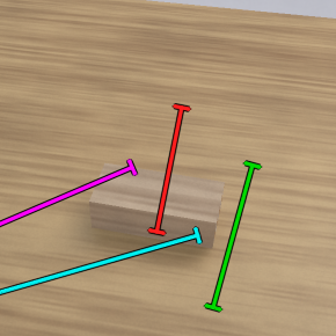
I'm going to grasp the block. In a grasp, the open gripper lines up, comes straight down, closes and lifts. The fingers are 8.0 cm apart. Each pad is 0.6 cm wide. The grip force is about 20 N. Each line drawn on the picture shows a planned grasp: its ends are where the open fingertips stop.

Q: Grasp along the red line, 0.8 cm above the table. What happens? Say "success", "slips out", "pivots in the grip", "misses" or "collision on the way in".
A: success
